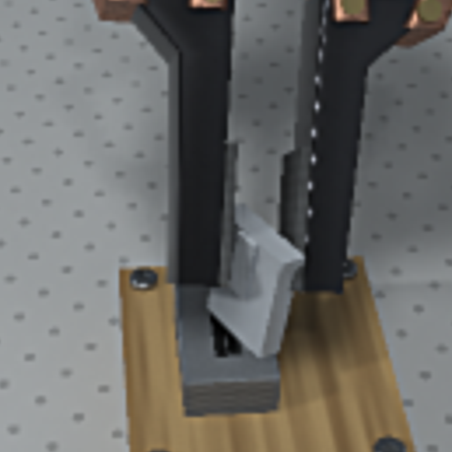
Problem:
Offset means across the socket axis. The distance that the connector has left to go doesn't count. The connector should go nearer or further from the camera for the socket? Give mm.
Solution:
Further, 2.5 mm.
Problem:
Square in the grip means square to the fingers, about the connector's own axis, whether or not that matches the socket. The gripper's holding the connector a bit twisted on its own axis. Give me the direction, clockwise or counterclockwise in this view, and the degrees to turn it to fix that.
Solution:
Clockwise, 31°
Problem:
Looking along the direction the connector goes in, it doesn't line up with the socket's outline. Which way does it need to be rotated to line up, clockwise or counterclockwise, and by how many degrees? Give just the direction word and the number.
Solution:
clockwise 31
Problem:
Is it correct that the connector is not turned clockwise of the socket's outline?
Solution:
Yes
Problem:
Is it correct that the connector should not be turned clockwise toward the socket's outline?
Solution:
No
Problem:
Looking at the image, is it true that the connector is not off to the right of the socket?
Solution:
No
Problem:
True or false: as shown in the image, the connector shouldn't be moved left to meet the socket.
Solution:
False
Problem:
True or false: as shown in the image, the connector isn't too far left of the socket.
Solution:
True
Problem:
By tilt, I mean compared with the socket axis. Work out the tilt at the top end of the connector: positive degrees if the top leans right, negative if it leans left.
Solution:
+7°
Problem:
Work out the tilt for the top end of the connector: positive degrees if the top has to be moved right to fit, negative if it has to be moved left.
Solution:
-7°
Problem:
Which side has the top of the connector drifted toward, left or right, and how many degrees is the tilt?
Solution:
Right, 7°
